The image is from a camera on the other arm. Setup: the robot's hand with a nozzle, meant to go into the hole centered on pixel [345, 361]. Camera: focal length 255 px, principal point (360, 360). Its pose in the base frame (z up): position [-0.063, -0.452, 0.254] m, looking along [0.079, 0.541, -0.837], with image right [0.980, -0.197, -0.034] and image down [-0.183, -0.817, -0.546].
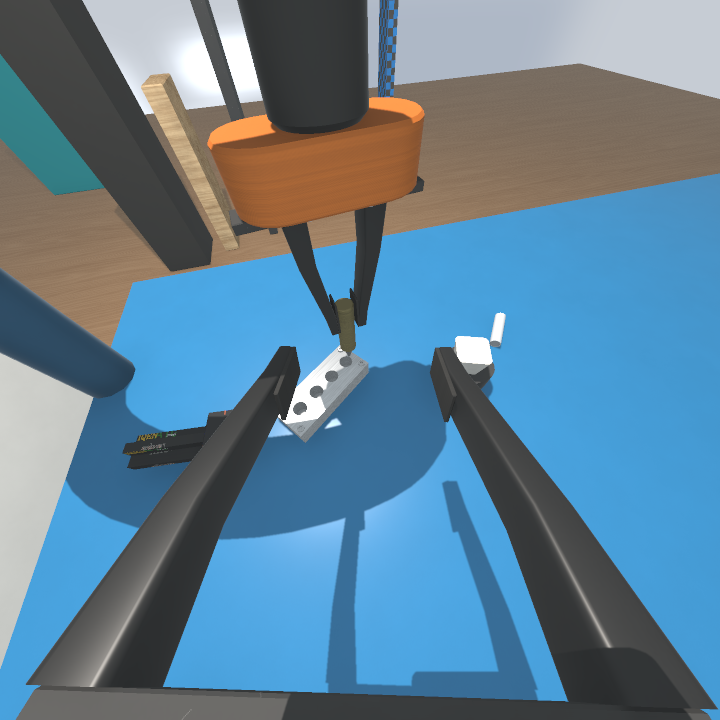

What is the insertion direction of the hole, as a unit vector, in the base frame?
[0.00, 0.00, -1.00]

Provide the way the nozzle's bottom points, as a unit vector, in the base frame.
[-0.01, 0.02, -1.00]

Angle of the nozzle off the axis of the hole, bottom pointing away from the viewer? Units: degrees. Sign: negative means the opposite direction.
1

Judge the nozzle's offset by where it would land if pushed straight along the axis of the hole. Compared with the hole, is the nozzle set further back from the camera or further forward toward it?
Further back

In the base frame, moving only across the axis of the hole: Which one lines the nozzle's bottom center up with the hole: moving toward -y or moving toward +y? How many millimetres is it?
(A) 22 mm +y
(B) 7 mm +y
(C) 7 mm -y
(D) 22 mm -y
C

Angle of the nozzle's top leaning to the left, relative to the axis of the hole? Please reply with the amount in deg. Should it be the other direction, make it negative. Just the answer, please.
-1

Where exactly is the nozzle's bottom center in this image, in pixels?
(349, 355)

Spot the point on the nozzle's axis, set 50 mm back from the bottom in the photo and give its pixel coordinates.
(346, 326)

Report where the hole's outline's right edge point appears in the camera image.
(352, 360)

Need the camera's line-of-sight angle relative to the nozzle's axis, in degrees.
33°

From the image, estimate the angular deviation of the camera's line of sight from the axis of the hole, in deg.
33°

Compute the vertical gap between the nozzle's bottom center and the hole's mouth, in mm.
0 mm

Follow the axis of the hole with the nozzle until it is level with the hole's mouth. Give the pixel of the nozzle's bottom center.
(349, 355)

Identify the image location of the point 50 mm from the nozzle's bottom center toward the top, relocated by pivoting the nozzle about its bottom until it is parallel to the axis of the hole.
(345, 325)
